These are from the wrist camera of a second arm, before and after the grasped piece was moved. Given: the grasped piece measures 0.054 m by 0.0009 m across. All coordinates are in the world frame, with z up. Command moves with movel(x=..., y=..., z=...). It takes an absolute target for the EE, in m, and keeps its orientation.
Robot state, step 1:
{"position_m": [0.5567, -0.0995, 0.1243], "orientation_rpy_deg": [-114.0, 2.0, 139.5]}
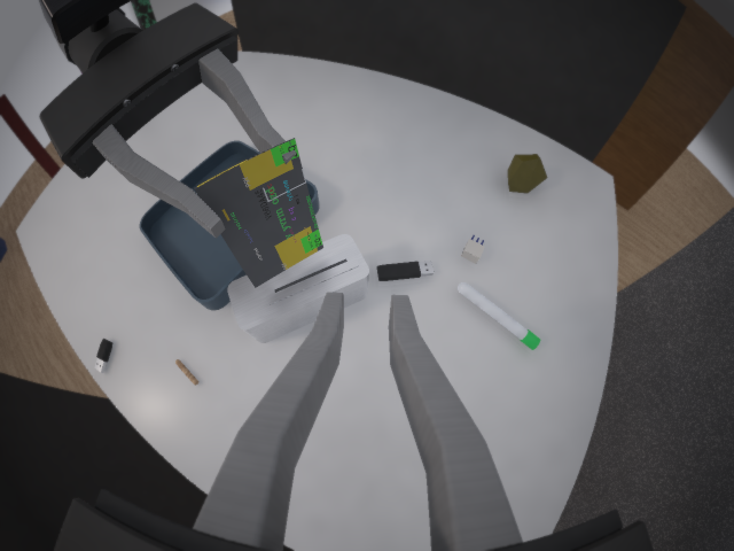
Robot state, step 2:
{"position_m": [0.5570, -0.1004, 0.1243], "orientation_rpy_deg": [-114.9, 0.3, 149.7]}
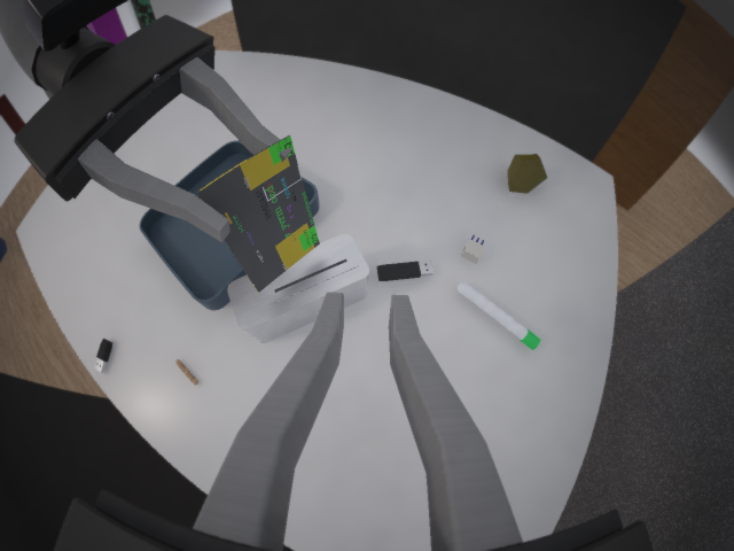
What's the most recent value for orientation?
[-114.9, 0.3, 149.7]
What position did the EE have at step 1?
[0.5567, -0.0995, 0.1243]
